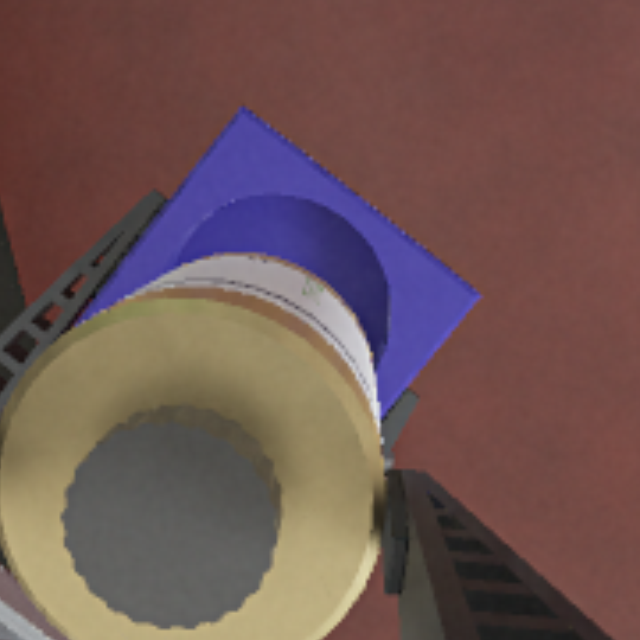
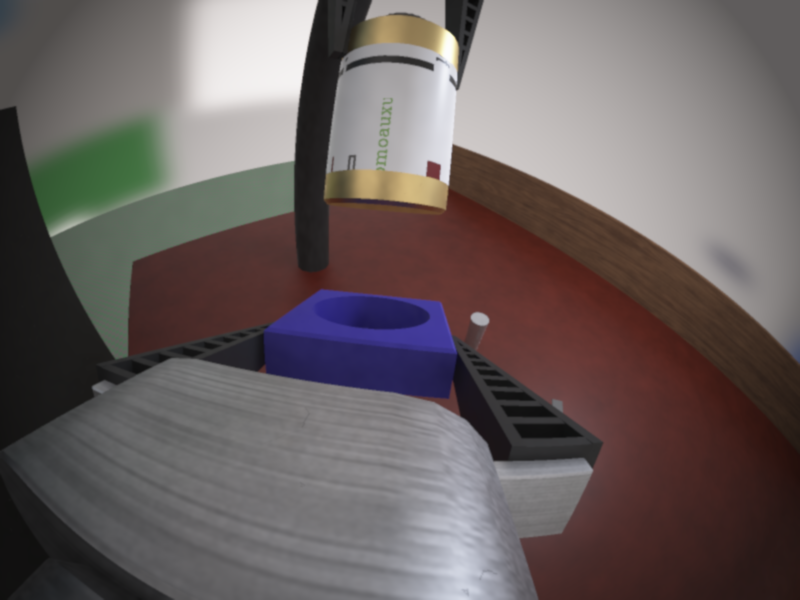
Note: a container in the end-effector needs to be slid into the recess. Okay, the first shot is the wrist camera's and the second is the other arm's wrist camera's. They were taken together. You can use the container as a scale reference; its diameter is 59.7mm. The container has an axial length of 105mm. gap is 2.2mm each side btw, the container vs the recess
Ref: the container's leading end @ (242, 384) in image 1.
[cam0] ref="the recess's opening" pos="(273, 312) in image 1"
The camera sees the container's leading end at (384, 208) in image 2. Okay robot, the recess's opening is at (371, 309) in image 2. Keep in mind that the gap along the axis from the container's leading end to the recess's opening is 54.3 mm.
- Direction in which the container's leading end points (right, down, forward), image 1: [0.03, -0.16, 0.99]
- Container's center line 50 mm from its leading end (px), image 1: (215, 435)
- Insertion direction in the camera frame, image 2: [-0.09, 0.97, 0.23]
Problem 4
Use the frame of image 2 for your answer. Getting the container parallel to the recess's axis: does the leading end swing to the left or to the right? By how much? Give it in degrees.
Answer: 0°
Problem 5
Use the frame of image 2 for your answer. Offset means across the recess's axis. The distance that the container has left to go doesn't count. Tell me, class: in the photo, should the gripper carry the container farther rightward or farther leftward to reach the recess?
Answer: It should carry it farther leftward.
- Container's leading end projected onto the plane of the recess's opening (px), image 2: (375, 315)
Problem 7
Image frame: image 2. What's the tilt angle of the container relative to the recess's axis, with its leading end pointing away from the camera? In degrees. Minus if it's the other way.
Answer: 0
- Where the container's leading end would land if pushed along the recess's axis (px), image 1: (261, 346)
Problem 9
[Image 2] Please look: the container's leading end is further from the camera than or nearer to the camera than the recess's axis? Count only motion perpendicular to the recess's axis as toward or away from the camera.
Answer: Nearer
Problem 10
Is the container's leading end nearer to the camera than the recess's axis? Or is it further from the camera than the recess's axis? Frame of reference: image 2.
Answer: Nearer
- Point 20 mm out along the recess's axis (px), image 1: (267, 322)
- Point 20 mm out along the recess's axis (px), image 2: (374, 273)
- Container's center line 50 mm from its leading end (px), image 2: (394, 112)
